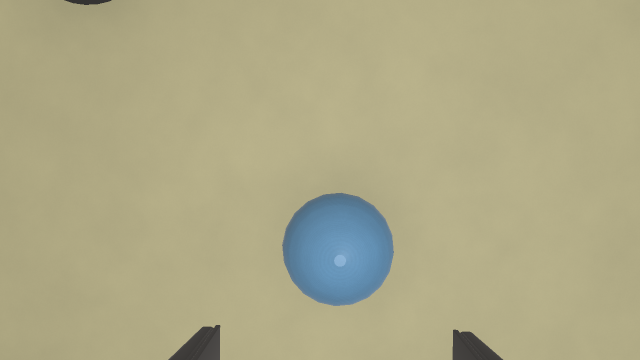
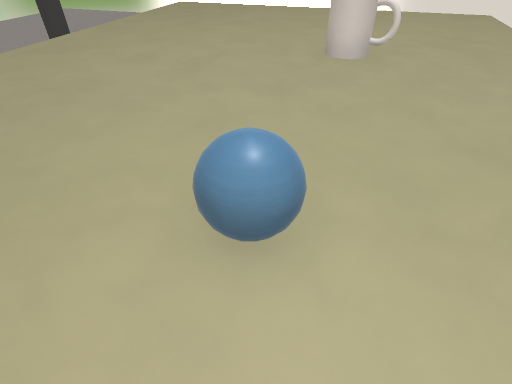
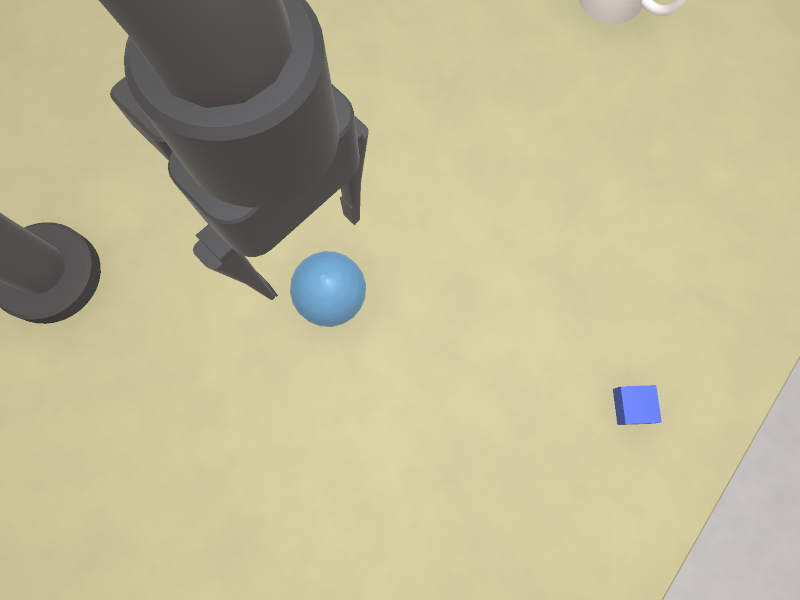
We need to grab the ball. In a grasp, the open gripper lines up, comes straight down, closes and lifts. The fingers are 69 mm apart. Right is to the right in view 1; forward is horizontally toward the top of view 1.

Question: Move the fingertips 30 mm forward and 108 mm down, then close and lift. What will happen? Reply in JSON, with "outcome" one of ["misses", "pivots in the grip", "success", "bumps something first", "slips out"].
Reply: {"outcome": "slips out"}
